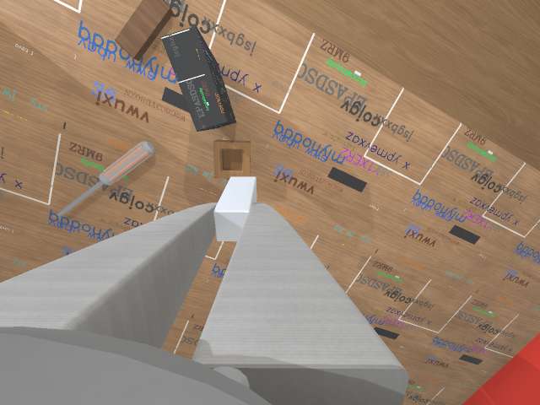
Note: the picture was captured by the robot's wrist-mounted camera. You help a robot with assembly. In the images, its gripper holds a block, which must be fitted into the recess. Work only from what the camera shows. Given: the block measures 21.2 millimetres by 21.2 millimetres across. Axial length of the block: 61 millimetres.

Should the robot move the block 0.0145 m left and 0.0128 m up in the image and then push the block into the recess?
No. Swing the block's tail end 5° right and 6° up in the image, pivoting on its tip. Turn it 2° clockwise, as seen from its tail end. Then make that move, and push it straight in.
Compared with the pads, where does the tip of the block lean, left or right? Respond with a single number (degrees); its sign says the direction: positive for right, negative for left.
0
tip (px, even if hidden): (244, 188)
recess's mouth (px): (232, 160)
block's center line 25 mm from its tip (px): (240, 201)
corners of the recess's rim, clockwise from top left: (221, 150), (242, 150), (242, 171), (222, 170)
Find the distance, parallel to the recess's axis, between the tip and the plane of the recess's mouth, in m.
Hard to tell from nearly end-on: roughly 0.0480 to 0.0740 m. A look from the side would settle it.
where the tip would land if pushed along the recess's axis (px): (246, 172)
